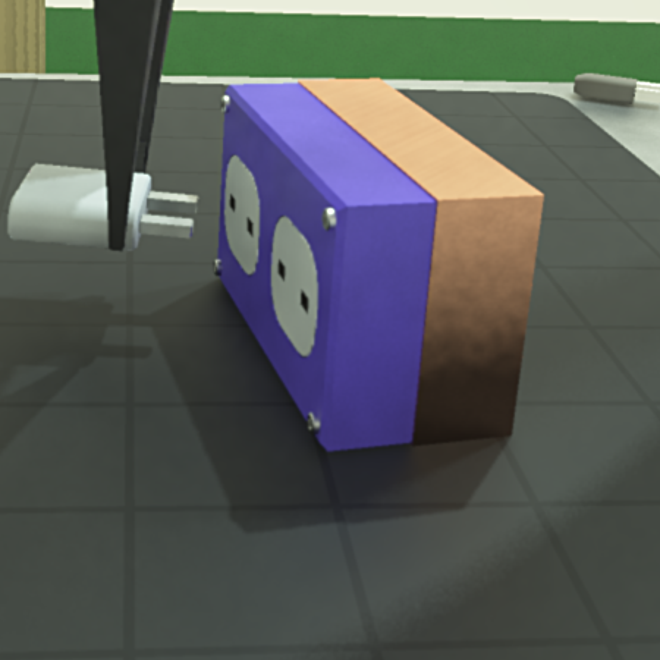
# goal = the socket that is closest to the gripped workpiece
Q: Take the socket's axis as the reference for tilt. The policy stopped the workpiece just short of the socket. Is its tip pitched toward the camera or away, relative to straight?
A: Its tip is pitched toward the camera.

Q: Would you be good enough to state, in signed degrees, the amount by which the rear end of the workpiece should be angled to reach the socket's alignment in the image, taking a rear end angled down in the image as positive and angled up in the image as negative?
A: +8°

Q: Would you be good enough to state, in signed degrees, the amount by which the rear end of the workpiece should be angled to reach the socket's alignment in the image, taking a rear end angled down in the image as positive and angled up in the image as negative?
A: +8°
